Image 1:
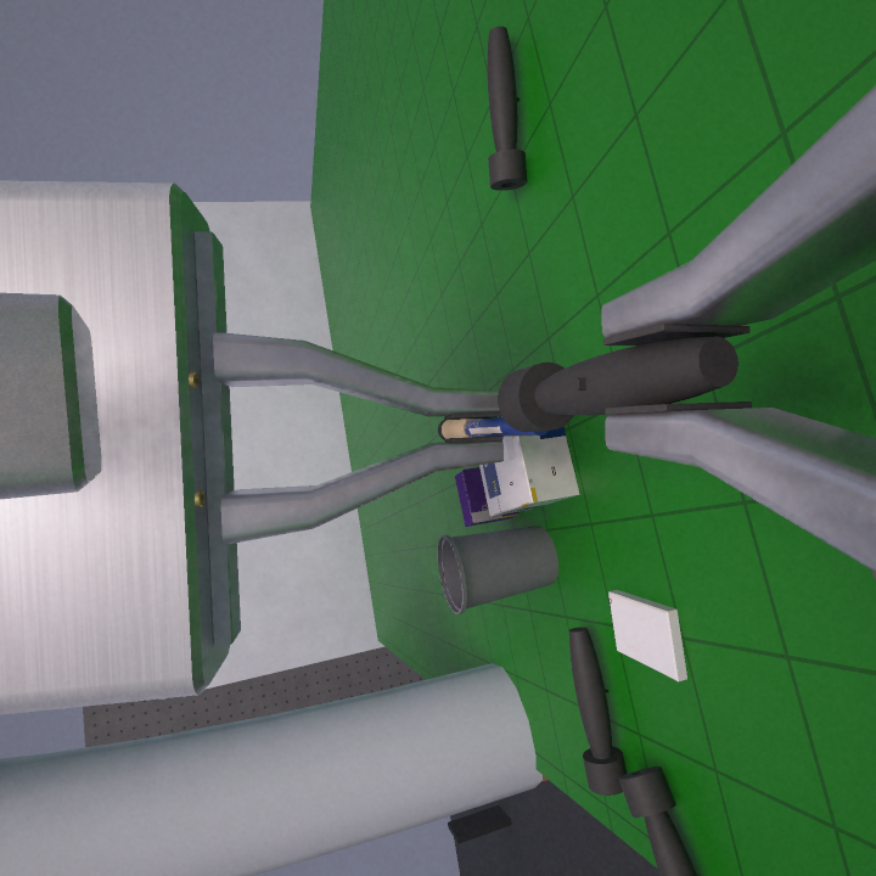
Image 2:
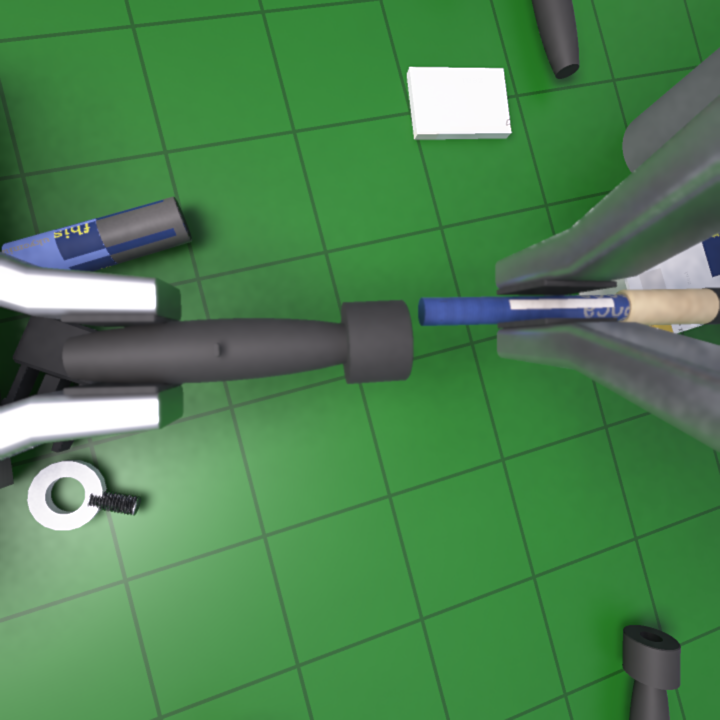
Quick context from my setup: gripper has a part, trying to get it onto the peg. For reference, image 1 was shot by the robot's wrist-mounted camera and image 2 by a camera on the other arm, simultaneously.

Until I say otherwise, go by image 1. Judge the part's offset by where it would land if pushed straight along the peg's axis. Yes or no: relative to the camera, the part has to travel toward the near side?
No
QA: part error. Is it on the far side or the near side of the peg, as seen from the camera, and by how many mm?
Near side, 7.4 mm
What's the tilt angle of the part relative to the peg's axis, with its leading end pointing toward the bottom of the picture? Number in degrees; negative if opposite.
+1
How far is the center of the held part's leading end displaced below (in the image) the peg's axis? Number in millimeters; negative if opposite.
-7.0
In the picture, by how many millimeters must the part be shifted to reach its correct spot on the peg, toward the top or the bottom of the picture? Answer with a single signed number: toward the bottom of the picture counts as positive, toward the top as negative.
+7.0 mm
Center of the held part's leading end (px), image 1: (525, 400)
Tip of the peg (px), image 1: (540, 424)
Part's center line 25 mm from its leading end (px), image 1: (576, 390)
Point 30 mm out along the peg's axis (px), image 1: (603, 420)
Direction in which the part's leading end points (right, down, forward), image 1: [-0.33, 0.03, 0.94]
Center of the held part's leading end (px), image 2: (403, 340)
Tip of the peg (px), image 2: (421, 311)
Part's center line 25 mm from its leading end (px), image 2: (286, 346)
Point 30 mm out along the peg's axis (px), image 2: (291, 314)
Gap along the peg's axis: 6.2 mm
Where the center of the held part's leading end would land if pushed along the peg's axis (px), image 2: (431, 339)
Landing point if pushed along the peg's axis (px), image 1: (515, 402)
